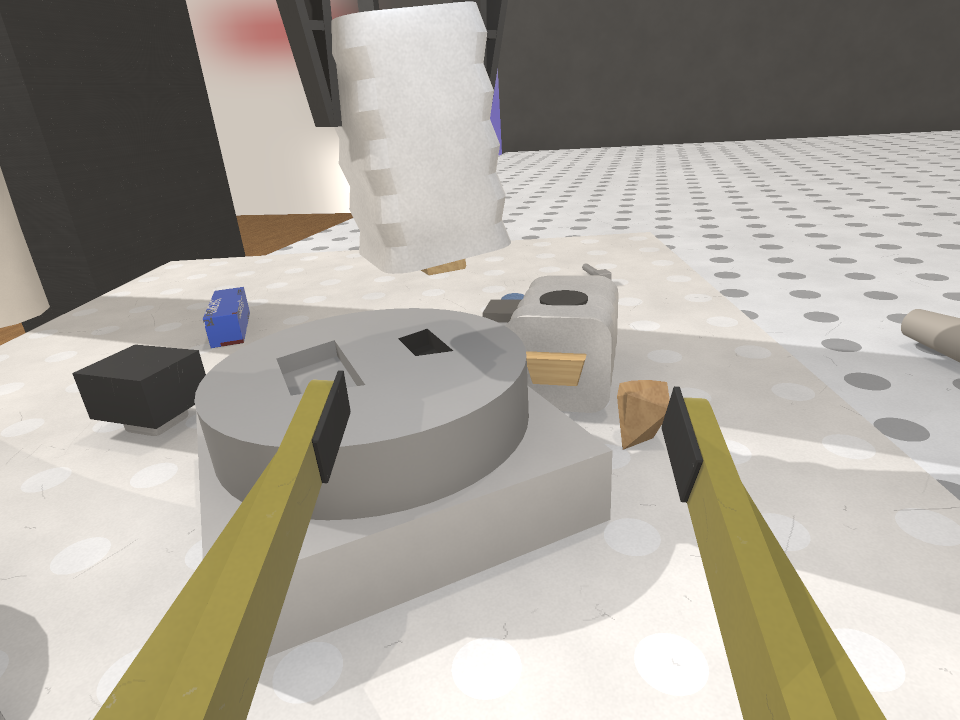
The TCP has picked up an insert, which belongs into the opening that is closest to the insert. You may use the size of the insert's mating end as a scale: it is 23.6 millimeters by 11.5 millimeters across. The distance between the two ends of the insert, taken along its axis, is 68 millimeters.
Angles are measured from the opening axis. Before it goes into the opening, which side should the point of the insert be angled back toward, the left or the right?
It should be angled back toward the left.
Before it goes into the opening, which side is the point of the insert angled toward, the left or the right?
It's angled toward the right.
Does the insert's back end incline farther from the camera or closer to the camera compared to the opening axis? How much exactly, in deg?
Closer, 1°
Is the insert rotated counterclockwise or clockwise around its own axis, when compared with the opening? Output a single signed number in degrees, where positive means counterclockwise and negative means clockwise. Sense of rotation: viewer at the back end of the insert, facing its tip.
0
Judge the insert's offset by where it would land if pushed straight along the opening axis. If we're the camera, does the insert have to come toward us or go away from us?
toward us
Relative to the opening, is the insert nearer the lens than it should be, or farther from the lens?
Farther
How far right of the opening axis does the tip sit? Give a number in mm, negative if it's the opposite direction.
6.6
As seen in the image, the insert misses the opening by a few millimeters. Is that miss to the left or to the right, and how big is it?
To the right, 6.6 mm
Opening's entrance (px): (423, 343)
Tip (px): (435, 265)
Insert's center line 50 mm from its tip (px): (405, 94)
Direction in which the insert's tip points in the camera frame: [0.13, 0.89, 0.43]
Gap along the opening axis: 25.1 mm
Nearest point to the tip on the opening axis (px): (414, 269)
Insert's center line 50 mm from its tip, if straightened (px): (418, 92)
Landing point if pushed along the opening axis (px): (442, 338)
